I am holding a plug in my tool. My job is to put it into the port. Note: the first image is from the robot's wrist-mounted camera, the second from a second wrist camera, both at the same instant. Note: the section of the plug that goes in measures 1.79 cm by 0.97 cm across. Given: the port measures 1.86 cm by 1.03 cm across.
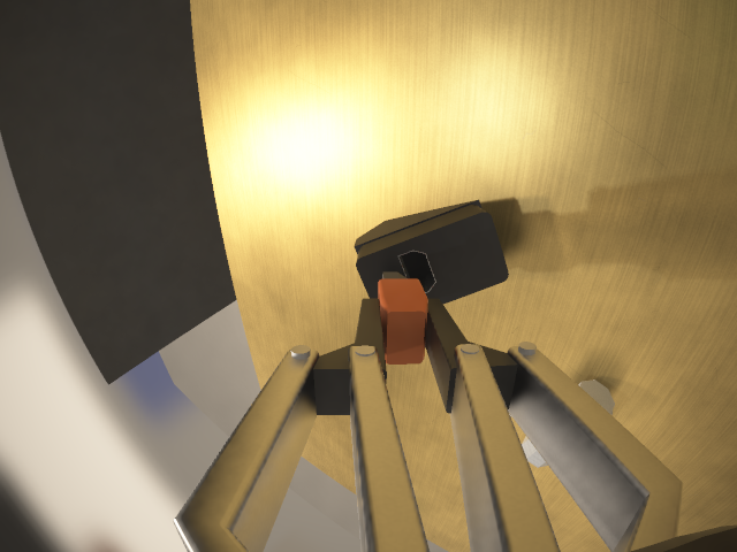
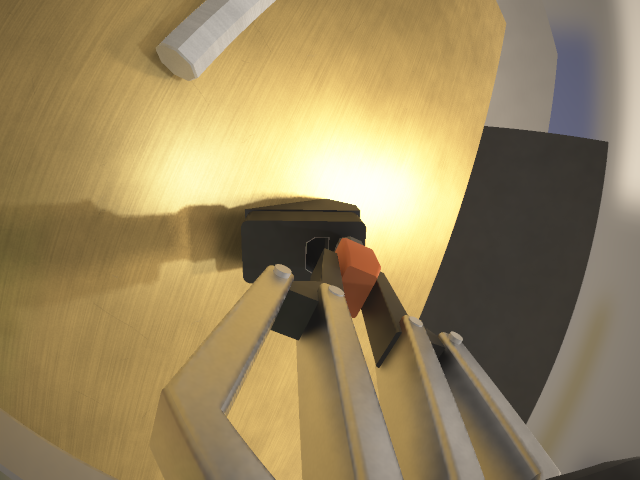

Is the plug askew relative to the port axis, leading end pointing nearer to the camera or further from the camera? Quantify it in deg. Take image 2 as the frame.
1° further
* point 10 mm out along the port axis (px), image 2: [318, 263]
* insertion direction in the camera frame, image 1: [0.05, -0.31, 0.95]
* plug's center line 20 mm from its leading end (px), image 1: [398, 311]
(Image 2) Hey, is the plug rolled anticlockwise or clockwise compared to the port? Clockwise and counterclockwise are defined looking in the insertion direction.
clockwise
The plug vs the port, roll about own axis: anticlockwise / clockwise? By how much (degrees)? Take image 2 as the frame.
22° clockwise
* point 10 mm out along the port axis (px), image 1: [420, 280]
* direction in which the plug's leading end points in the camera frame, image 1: [-0.01, -0.29, 0.96]
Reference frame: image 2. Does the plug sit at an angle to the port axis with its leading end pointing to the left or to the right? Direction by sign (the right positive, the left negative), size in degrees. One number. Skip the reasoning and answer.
4
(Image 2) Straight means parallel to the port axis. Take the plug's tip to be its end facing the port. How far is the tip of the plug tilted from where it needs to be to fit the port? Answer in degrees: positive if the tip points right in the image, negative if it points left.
+4°
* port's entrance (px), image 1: [418, 272]
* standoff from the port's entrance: 5 mm
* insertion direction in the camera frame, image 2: [-0.06, -0.29, 0.96]
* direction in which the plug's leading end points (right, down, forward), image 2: [0.01, -0.28, 0.96]
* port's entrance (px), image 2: [317, 256]
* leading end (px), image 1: [394, 293]
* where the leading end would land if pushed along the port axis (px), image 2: [342, 250]
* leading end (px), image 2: [343, 254]
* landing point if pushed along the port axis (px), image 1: [394, 288]
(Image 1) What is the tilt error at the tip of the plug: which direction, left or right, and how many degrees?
Left, 4°
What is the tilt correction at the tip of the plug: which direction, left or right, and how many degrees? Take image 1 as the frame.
Right, 4°
